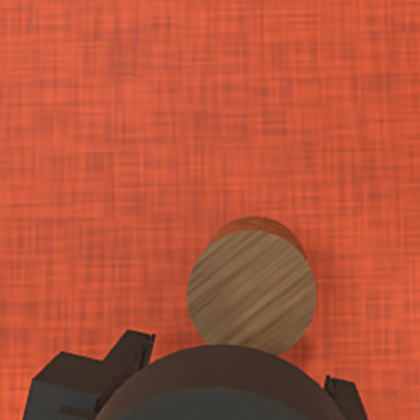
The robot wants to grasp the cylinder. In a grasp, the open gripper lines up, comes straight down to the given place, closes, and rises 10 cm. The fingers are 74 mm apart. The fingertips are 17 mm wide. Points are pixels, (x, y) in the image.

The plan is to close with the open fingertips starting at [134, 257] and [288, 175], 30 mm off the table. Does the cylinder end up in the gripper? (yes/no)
no
